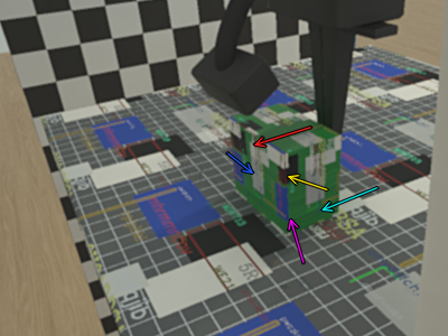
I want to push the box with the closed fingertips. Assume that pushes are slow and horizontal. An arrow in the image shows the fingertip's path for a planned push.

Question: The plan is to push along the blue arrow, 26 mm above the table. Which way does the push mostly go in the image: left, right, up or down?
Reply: right

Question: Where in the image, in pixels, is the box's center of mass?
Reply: (283, 165)

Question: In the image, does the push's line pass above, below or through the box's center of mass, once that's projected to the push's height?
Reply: Below it

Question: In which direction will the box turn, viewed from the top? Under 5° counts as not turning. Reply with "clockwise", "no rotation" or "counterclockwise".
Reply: counterclockwise
